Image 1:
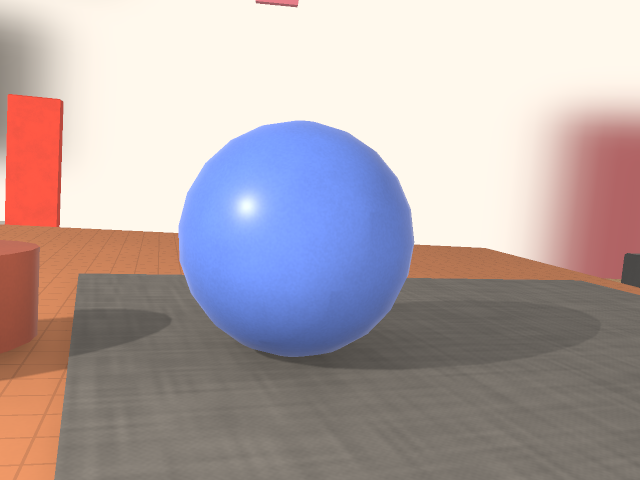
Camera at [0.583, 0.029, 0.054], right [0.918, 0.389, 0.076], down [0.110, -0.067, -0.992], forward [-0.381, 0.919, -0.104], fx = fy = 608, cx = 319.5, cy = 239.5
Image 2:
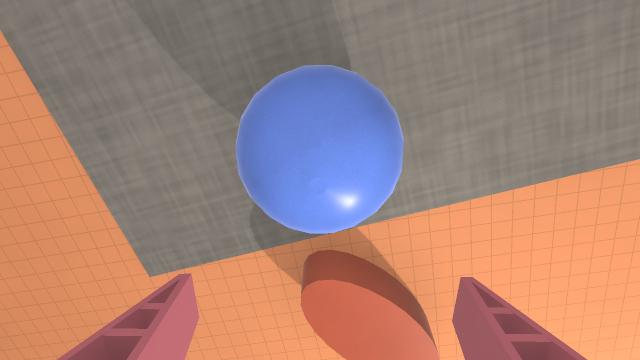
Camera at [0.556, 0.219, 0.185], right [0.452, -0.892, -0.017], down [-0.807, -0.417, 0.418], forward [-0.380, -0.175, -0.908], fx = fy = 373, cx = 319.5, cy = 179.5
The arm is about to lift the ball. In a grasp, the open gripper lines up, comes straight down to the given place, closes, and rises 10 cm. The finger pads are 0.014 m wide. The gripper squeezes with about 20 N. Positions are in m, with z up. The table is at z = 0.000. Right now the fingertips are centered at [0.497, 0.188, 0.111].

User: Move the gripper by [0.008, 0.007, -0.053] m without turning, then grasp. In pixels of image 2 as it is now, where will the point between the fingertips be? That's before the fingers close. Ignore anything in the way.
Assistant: [319, 174]

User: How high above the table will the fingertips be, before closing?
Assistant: 0.058 m

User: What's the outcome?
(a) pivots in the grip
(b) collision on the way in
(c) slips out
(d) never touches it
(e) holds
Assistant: c

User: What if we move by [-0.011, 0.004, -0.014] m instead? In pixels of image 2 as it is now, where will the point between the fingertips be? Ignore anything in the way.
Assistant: [297, 284]

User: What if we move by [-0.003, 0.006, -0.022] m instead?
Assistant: [304, 245]

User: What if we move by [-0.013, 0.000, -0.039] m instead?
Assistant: [309, 245]

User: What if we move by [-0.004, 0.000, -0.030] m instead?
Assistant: [320, 241]

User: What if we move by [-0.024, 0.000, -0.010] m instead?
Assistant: [288, 330]

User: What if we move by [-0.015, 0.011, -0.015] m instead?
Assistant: [270, 284]
